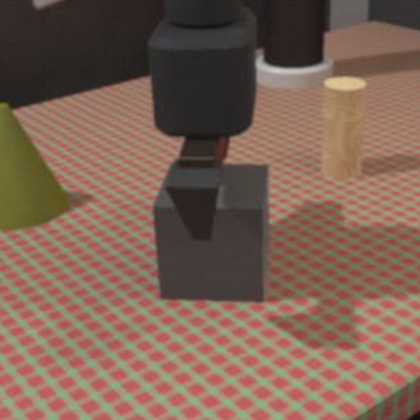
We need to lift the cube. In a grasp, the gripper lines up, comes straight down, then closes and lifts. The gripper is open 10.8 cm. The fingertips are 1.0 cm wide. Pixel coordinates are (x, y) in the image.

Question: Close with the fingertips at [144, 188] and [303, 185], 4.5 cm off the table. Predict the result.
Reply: It slips out as the fingers close.
